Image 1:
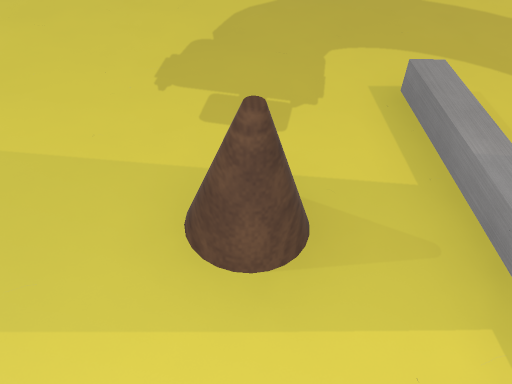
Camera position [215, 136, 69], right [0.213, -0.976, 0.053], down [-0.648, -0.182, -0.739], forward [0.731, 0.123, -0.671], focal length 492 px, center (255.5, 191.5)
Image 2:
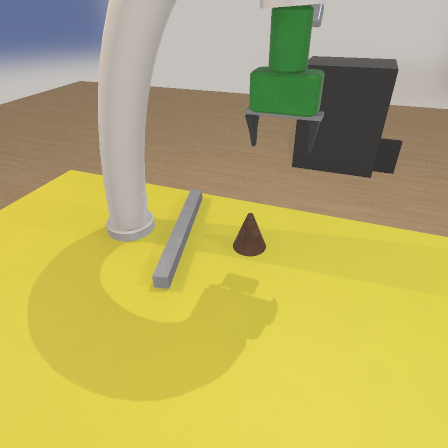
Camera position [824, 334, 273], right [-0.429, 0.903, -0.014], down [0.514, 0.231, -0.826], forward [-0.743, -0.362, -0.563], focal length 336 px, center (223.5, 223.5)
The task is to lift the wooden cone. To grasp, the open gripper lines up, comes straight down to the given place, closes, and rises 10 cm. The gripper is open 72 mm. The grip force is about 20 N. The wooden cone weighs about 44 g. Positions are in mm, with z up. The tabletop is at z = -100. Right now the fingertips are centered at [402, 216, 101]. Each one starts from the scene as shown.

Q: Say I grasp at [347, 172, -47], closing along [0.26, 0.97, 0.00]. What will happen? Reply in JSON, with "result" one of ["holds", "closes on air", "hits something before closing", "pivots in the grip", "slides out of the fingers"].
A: {"result": "closes on air"}

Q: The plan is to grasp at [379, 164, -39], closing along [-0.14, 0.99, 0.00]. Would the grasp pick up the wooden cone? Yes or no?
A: Yes

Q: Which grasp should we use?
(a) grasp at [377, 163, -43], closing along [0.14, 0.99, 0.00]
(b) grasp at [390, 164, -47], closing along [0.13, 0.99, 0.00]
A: (a)

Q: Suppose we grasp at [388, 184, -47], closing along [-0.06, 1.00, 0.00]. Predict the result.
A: A finger catches its edge, and pushes it aside.

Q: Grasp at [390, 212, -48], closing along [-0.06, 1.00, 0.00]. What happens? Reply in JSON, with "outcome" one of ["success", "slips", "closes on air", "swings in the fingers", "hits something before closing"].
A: {"outcome": "closes on air"}

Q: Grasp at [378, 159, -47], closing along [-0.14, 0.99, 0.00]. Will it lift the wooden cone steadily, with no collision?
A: Yes
